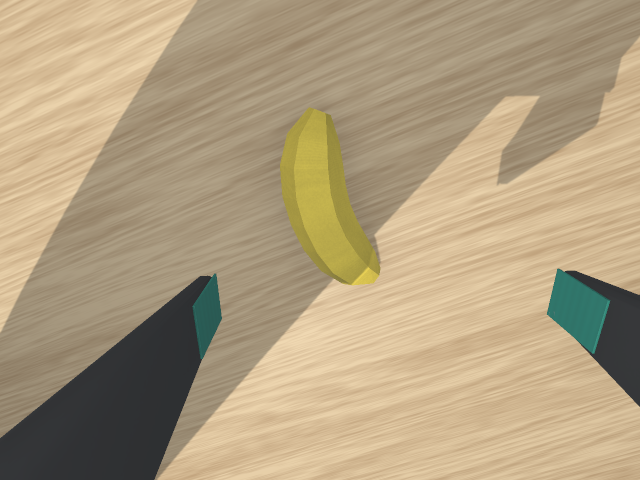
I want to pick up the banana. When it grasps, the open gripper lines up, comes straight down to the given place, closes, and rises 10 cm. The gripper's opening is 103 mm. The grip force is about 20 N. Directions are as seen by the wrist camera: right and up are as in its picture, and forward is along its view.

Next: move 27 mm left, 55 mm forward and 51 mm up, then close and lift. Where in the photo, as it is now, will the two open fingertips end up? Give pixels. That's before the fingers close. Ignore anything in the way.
(196, 169) and (416, 166)

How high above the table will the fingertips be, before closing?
10 mm

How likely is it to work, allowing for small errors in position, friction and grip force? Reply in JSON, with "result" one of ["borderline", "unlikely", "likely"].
{"result": "likely"}
